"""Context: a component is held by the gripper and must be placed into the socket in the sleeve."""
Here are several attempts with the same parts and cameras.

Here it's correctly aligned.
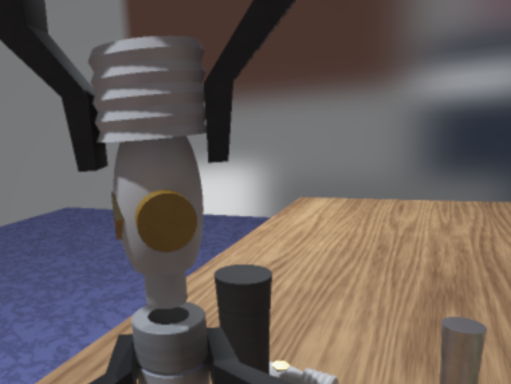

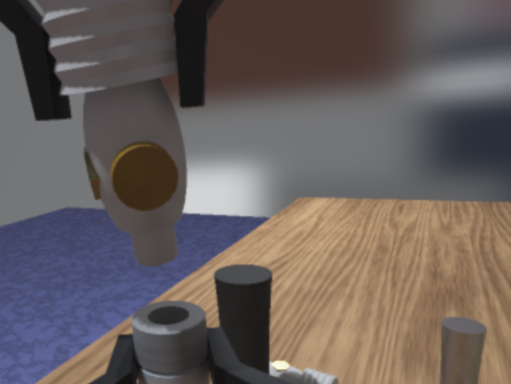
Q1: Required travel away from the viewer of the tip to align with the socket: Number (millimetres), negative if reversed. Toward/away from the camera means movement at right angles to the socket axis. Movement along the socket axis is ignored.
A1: 2.5
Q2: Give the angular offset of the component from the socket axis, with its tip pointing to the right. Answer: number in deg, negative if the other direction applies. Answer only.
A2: 6
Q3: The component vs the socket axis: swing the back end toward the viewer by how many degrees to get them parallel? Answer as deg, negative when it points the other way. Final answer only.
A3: -9
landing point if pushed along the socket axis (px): (162, 319)
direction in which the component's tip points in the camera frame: [0.18, 0.91, 0.38]

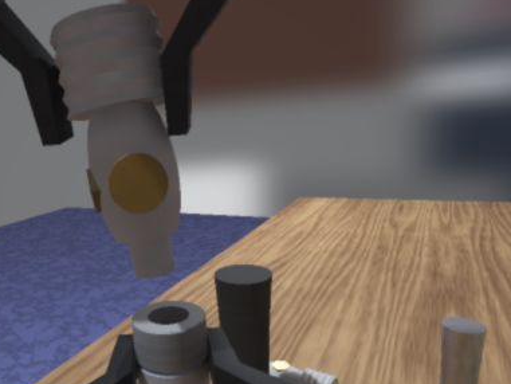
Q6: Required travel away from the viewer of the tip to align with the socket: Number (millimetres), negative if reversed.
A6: -1.8
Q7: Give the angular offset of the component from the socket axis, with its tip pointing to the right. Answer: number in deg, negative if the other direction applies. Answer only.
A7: 7
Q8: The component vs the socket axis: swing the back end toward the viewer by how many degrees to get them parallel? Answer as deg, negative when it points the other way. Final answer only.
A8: 4
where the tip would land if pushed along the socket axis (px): (159, 313)
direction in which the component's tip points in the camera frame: [0.20, 0.97, 0.16]

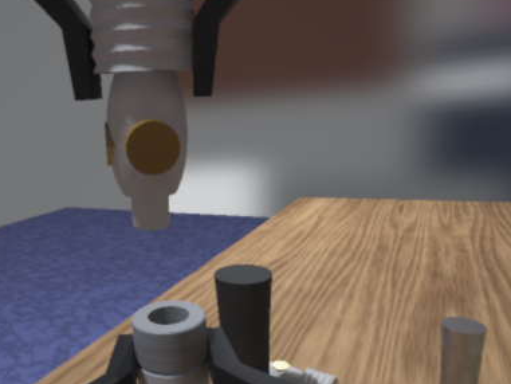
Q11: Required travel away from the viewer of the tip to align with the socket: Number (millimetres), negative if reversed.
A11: -19.1
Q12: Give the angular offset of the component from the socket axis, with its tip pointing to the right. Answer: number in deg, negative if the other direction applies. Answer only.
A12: -3
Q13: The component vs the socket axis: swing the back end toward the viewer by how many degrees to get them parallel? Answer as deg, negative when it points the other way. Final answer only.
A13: -5
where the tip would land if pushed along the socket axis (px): (157, 290)
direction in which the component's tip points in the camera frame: [0.04, 0.95, 0.32]
